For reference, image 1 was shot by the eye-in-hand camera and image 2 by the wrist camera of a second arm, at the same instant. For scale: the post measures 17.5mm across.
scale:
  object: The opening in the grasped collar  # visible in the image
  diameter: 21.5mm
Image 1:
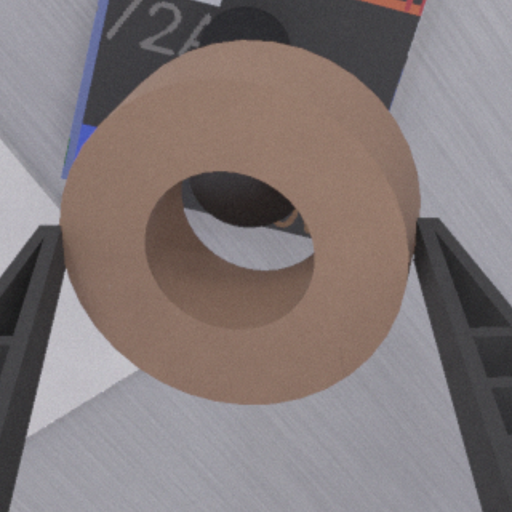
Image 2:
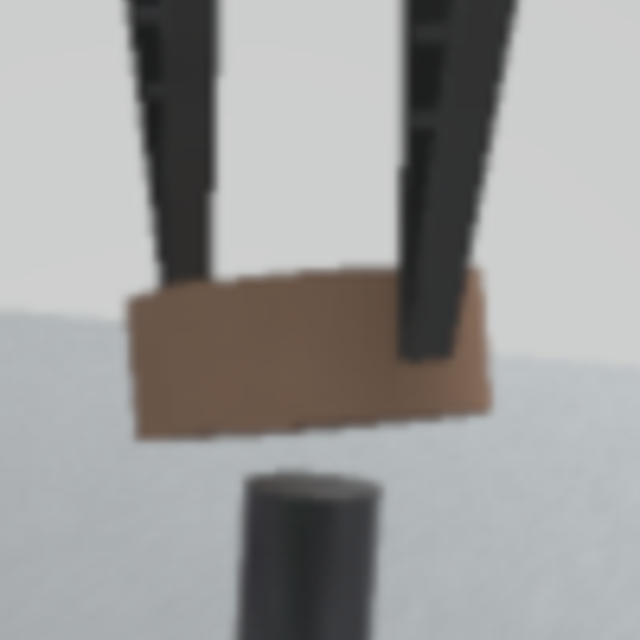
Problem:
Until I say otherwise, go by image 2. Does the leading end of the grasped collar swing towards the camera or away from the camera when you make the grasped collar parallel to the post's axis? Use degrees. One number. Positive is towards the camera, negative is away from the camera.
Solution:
-11
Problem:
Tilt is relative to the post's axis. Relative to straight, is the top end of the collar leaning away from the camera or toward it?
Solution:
It leans 11 degrees away from the camera.
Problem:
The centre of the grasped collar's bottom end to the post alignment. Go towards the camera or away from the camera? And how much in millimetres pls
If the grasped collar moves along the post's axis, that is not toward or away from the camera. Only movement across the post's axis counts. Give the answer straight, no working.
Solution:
1.4 mm away
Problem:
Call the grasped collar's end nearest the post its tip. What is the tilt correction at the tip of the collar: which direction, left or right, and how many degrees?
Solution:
Left, 8°
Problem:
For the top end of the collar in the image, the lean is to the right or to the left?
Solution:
left
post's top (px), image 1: [250, 171]
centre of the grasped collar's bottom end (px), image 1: [257, 199]
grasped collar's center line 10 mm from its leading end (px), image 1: [241, 228]
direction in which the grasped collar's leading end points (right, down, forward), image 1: [0.23, -0.44, 0.87]
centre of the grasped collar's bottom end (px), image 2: [313, 427]
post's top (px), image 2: [312, 484]
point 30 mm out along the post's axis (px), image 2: [327, 240]
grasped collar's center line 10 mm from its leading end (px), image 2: [307, 346]
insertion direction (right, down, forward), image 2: [-0.05, 0.97, 0.25]
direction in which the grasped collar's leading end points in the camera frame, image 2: [0.08, 0.99, 0.06]
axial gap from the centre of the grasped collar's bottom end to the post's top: 7.3 mm
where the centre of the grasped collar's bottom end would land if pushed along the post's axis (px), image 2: [310, 486]
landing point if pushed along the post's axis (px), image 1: [256, 178]
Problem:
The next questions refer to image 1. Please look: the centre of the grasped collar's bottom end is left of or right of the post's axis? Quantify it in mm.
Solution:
0.8 mm right
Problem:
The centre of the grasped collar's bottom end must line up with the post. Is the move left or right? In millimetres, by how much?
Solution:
0.8 mm left
